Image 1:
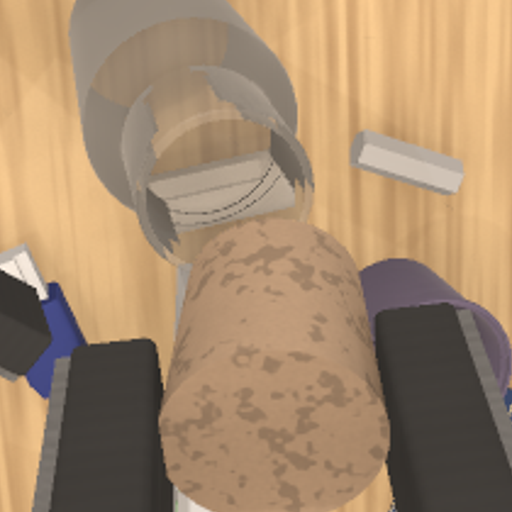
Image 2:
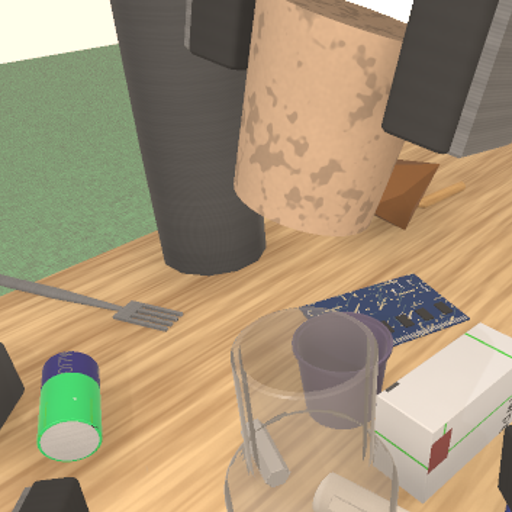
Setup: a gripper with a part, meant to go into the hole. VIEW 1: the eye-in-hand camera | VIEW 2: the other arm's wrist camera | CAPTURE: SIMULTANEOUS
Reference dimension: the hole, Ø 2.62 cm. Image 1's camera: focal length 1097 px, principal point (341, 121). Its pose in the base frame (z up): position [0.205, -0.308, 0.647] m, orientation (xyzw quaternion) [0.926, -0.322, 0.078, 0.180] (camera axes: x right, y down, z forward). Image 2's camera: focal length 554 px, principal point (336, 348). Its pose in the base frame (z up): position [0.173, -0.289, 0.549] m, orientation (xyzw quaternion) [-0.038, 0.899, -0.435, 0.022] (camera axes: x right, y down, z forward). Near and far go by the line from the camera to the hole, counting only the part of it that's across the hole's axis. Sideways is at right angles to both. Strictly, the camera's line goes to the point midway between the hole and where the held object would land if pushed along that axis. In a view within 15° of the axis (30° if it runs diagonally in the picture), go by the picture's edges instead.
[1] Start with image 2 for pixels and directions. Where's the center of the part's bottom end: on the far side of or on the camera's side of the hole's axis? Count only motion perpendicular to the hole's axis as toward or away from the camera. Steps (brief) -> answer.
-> Image 2: leading end at (304, 199), hole at (304, 347)
Image 1: leading end at (274, 290), hole at (227, 196)
Let g be the gap along the axis, d the offset away from image 2's camera, and s the offset to the right in image 2
s ≈ 1.3 mm
In image 2 it looks 25.3 mm out along the axis: 0.79 g + 0.62 d = 25.3
In image 1 it looks 14.8 mm out along the axis: 0.38 g + 0.85 d + 0.37 s = 14.8
Solving: g = 29.0 mm, d = 3.9 mm
Answer: Far side

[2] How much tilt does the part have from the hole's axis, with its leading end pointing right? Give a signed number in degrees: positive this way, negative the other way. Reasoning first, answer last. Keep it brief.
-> Leading end at (304, 199)
20 mm back along its center line: (336, 78)
If it were straight, that would be at (298, 72)
The difference has a component of 38.0 px right
At about 6.67 px/mm, that's 38.0 / 6.67 = 5.7 mm
Its rear end leans asin(5.7 / 20) = 17° that way, so its leading end points left
Answer: -17

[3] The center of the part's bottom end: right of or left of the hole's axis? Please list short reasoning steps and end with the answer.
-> Leading end at (304, 199), hole at (304, 347)
Gap along the axis ≈ 29.2 mm
Pushed straight in, it lands at (310, 335)
Its miss has a component of 6.3 px right
Scale that way ≈ 4.96 px/mm
Offset = 6.3 / 4.96 = 1.3 mm
Answer: Right
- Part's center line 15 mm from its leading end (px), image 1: (274, 362)
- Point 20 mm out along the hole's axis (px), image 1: (249, 243)
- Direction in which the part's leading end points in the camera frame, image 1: [-0.05, -0.48, 0.88]
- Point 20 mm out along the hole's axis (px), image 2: (299, 258)
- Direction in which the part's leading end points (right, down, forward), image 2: [-0.28, 0.76, 0.59]
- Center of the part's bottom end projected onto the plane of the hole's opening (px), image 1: (238, 215)
